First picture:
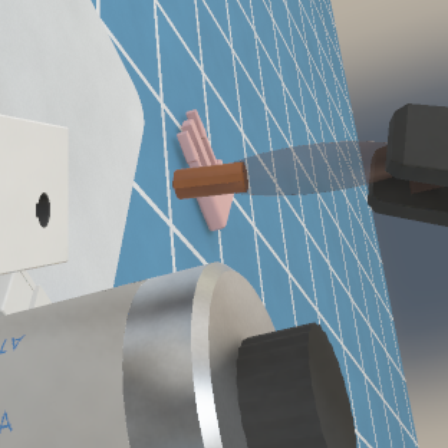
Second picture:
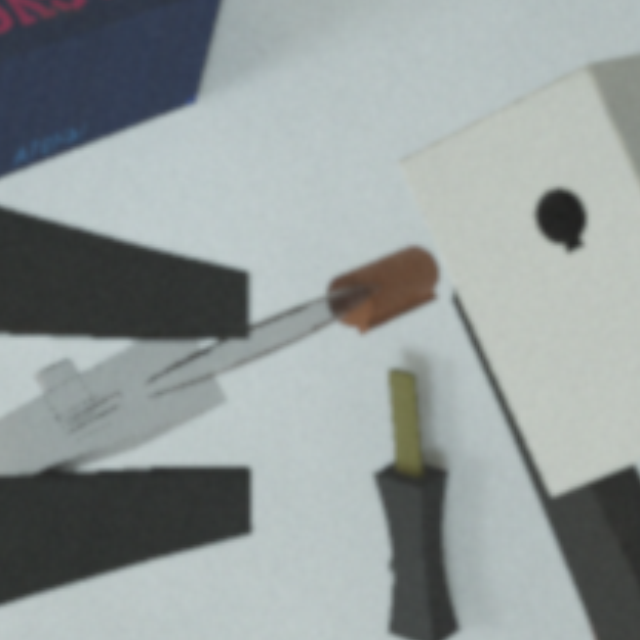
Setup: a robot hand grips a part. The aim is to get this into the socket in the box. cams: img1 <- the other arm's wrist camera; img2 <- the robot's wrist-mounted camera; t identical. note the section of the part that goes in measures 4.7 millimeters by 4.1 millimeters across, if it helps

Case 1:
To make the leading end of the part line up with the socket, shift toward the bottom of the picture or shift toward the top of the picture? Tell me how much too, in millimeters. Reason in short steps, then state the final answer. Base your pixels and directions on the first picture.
Tip at [177, 184], socket at [44, 210]
Gap along the axis ≈ 19.0 mm
Pushed straight in, it lands at [44, 184]
Its miss has a component of 25.2 px toward the top of the picture
Scale that way ≈ 7.21 px/mm
Offset = 25.2 / 7.21 = 3.5 mm
Answer: Down, 3.5 mm
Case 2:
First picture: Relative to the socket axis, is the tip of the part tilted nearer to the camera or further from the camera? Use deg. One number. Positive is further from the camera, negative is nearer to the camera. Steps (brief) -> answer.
Tip at [177, 184]
20 mm back along its center line: [325, 167]
If it were straight, that would be at [327, 184]
The difference has a component of 0.5 px nearer to the camera
At about 0.67 px/mm, that's 0.5 / 0.67 = 0.7 mm
Its tail end leans asin(0.7 / 20) = 2° that way, so its tip points further from the camera
Answer: 2
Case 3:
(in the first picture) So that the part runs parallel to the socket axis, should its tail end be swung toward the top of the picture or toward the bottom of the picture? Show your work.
Tip at [177, 184]
20 mm back along its center line: [325, 167]
If it were straight, that would be at [327, 184]
The difference has a component of 16.8 px toward the top of the picture
At about 7.72 px/mm, that's 16.8 / 7.72 = 2.2 mm
Its tail end leans asin(2.2 / 20) = 6° that way, so its tip points toward the bottom of the picture
Answer: Down
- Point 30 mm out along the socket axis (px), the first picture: [258, 210]
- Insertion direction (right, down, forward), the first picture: [-0.97, 0.00, 0.22]
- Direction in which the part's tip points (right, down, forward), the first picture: [-0.96, 0.11, 0.26]
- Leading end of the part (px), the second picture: [418, 270]
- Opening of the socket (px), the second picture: [560, 216]
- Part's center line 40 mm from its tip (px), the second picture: [56, 429]
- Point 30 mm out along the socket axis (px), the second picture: [382, 278]
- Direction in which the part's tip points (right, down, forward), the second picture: [0.46, -0.30, 0.84]
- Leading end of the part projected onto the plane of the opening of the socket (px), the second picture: [527, 232]
